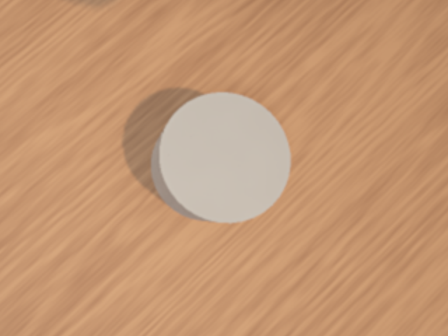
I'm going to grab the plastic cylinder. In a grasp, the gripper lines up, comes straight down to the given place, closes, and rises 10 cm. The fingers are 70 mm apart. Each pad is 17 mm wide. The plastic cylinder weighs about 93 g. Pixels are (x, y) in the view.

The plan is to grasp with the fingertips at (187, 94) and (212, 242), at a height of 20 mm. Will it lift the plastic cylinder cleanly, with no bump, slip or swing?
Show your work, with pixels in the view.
Way in: clear.
The fingers overlap it by 23 mm from their tips.
Width at the pads: 54 mm
Once gripped, the pads press on it head-on.
Weight: about 93 g
Center of mass: (213, 161), 7 mm horizontally from the middle of where it's gripped
The pads can hold that.
Answer: Yes
